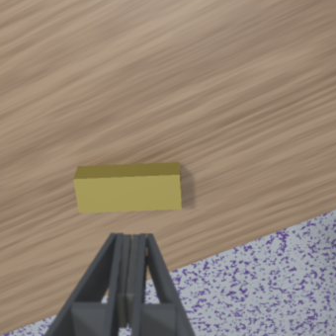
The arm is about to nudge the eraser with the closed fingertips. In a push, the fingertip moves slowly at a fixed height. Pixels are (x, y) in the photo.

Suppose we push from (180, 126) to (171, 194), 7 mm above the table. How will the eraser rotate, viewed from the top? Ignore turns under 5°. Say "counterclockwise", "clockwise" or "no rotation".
clockwise
